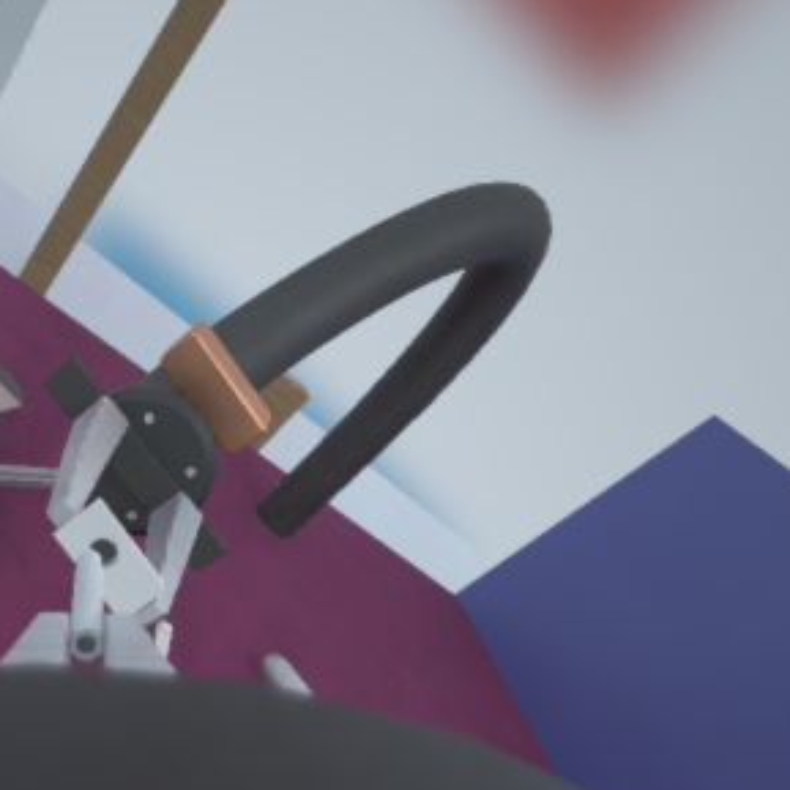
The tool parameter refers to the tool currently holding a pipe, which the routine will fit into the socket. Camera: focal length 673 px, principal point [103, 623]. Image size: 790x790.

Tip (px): [89, 561]
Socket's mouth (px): [102, 553]
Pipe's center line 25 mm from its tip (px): [88, 586]
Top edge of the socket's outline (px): [102, 539]
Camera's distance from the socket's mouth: 23.1 cm
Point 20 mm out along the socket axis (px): [101, 559]
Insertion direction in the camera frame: [0.02, -0.20, 0.98]
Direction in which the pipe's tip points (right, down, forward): [-0.01, -0.36, 0.93]
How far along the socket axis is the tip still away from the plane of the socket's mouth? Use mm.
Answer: Can't tell exactly from nearly end-on: roughly 4 to 28 mm. A side view would settle it.
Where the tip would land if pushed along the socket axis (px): [92, 553]
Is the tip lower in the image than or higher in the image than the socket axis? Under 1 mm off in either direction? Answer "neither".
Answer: neither
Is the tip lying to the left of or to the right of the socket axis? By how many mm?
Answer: 3.5 mm left
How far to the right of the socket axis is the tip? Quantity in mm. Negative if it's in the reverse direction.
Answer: -3.5
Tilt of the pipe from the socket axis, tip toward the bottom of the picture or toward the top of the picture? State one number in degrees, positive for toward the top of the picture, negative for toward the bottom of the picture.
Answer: +9
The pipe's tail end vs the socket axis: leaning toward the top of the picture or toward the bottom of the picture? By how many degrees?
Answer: 9° down
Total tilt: 10°
